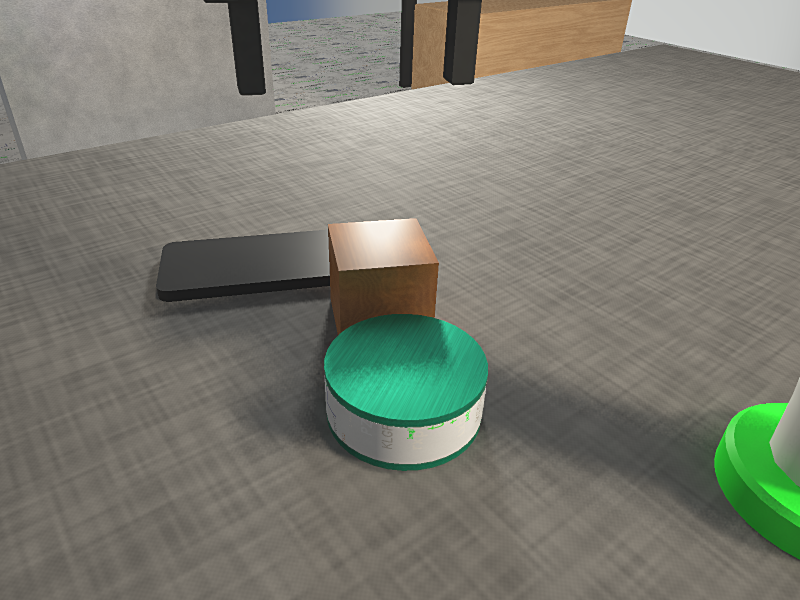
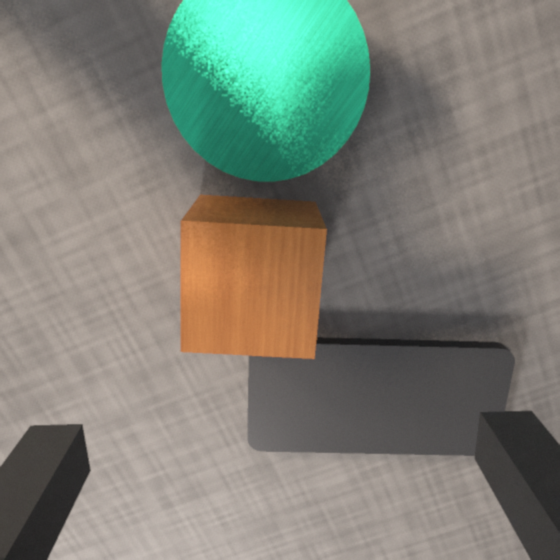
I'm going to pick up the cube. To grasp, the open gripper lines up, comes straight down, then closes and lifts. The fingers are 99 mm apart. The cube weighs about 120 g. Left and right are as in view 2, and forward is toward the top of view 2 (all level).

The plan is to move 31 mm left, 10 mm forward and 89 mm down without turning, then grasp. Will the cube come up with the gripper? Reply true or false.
false
